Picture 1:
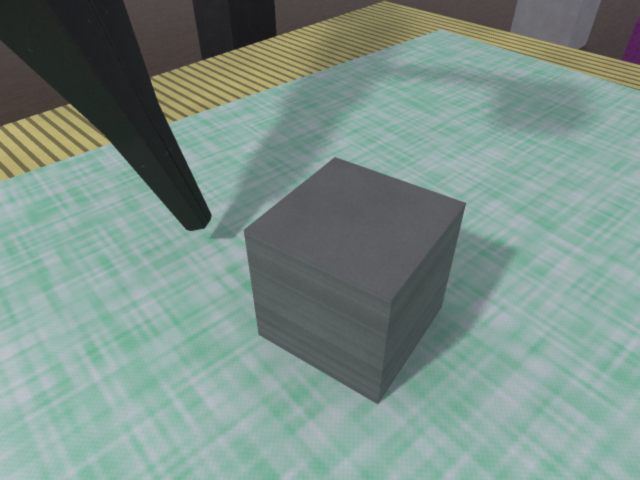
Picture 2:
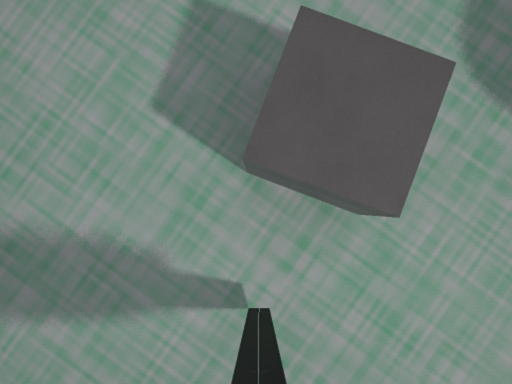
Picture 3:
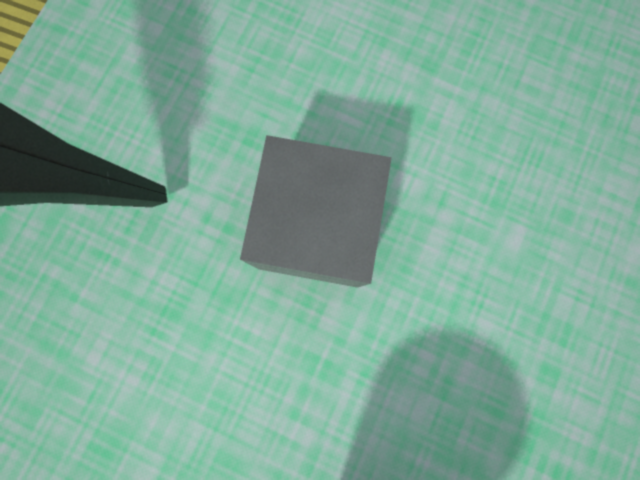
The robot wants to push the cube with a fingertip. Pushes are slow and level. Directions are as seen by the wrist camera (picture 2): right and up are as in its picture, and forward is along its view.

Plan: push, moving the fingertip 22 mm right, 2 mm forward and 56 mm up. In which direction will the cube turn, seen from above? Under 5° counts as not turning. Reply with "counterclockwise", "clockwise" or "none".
none
